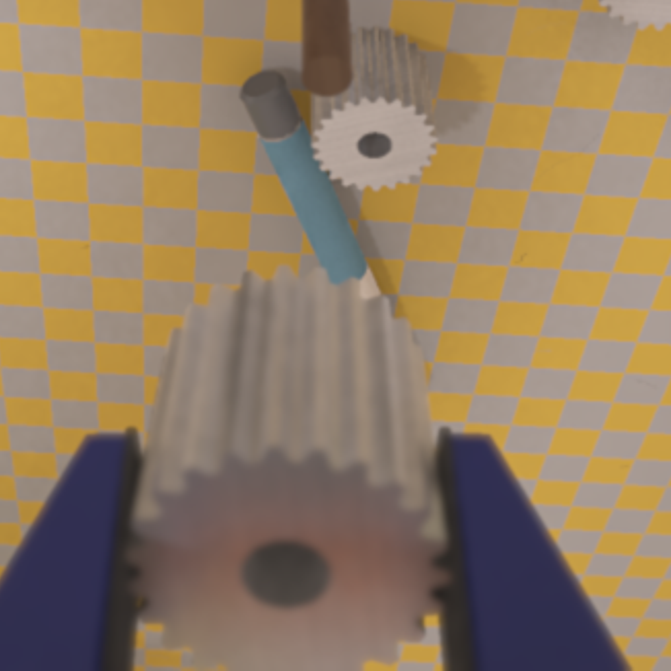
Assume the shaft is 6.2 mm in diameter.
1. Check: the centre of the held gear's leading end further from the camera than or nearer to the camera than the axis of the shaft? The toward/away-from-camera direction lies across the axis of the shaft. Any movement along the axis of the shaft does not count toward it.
Nearer
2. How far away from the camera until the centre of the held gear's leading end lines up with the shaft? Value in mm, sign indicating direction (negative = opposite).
+2
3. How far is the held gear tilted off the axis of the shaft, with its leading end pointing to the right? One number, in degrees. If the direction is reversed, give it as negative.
+0.6
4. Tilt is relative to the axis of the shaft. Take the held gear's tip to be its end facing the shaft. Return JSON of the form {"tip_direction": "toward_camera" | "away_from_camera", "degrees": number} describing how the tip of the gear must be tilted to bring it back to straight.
{"tip_direction": "toward_camera", "degrees": 14.5}
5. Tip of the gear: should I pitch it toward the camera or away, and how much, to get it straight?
Toward, 14.5°
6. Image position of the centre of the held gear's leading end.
[293, 376]
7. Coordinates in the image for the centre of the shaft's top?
[327, 76]
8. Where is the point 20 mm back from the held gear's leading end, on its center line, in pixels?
[286, 557]
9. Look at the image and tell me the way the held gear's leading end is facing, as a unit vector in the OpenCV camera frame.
[0.03, -0.39, 0.92]
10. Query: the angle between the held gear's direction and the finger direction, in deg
21.5°
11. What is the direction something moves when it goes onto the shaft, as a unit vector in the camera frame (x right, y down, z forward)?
[0.01, -0.61, 0.80]
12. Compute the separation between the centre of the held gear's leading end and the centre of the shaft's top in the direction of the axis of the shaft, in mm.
44 mm
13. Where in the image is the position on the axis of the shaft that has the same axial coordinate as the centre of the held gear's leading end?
[333, 389]
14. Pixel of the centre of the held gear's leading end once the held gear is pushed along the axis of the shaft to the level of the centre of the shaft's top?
[297, 64]
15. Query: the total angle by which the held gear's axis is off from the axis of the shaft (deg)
14.6°
